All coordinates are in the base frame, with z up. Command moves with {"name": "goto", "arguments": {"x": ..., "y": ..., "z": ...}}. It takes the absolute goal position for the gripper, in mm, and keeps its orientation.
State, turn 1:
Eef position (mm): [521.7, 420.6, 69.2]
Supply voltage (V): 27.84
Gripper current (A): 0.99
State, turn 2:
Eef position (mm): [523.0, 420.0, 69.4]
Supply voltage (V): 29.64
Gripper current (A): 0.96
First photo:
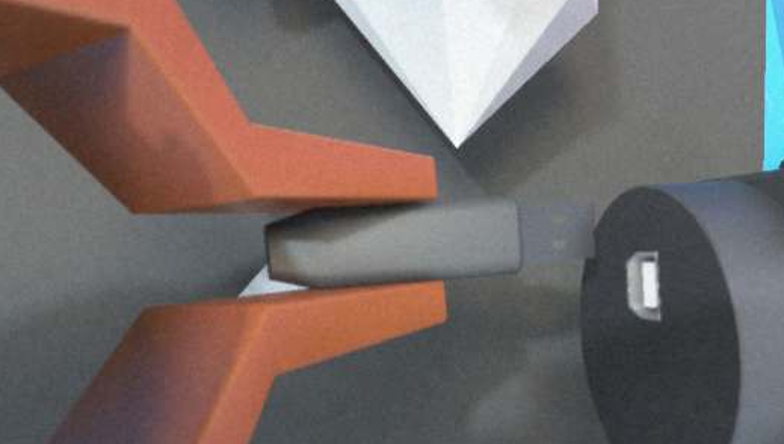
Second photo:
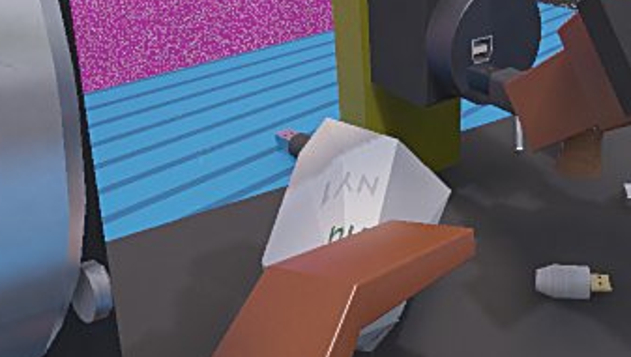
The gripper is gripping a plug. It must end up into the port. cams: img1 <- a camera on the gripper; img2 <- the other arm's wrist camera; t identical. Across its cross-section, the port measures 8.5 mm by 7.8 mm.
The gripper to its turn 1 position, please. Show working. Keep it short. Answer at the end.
Now at [523.0, 420.0, 69.4]
Move by [-1.3, 0.6, -0.2]
x: 523.0 - 1.3 = 521.7
y: 420.0 + 0.6 = 420.6
z: 69.4 - 0.2 = 69.2
So: {"name": "goto", "arguments": {"x": 521.7, "y": 420.6, "z": 69.2}}
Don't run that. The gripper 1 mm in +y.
{"name": "goto", "arguments": {"x": 523.0, "y": 421.0, "z": 69.4}}
